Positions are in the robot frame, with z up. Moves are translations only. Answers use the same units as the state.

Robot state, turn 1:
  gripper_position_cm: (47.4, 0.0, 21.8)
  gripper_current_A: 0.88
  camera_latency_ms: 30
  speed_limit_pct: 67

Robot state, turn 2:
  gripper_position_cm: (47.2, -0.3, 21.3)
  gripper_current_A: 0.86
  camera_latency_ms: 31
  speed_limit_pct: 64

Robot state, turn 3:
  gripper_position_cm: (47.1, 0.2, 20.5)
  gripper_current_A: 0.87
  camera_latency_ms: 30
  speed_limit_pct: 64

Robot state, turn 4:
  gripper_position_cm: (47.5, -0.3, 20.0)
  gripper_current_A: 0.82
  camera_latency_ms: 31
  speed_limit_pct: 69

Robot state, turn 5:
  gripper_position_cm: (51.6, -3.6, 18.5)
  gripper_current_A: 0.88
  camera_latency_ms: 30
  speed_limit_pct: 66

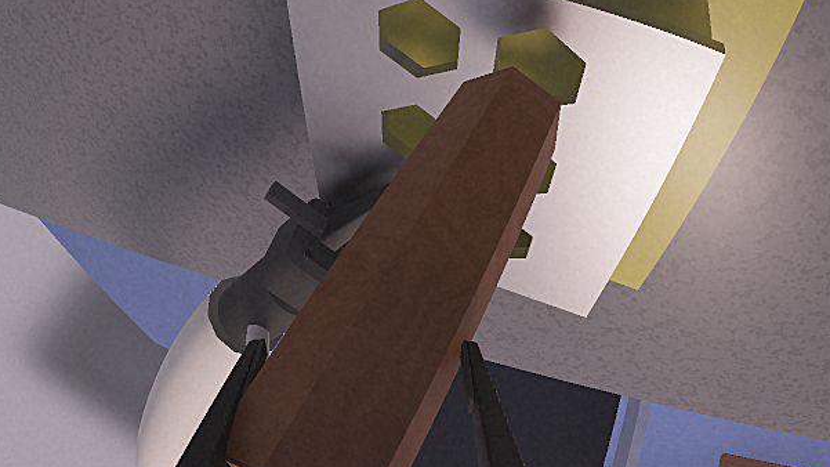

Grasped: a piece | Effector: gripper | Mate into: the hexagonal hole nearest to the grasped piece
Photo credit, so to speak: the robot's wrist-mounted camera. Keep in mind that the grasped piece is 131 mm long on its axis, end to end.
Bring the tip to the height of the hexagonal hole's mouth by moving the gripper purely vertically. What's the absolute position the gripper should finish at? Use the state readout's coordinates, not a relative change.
(51.6, -3.6, 15.8)
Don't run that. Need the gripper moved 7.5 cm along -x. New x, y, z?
(44.1, -3.6, 18.5)
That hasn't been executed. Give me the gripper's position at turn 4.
(47.5, -0.3, 20.0)
